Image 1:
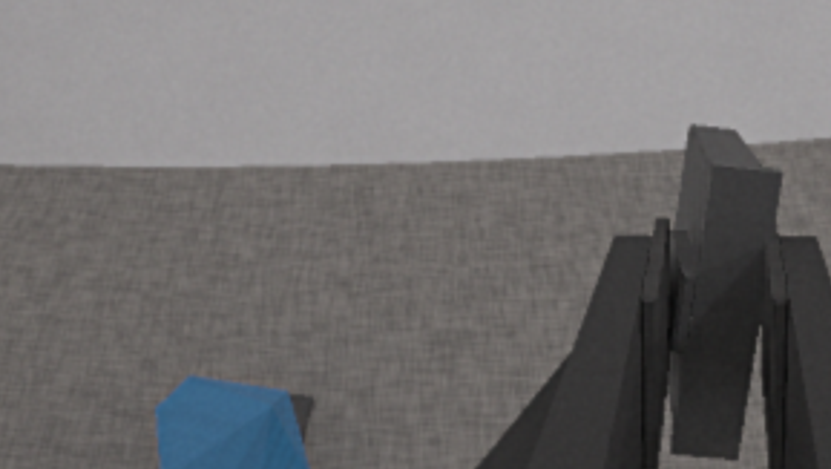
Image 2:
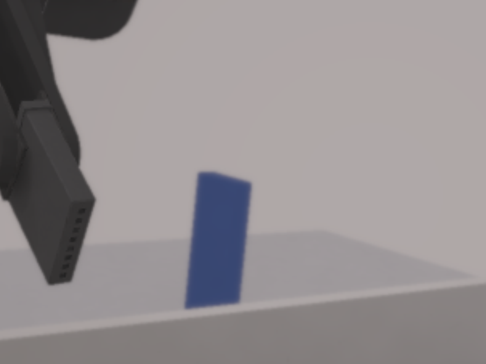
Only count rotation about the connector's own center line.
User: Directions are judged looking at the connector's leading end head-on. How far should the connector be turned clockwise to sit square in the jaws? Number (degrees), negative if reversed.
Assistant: 8
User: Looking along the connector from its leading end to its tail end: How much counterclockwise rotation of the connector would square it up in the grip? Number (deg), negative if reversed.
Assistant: -8
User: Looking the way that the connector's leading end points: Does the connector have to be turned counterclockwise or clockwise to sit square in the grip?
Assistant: counterclockwise
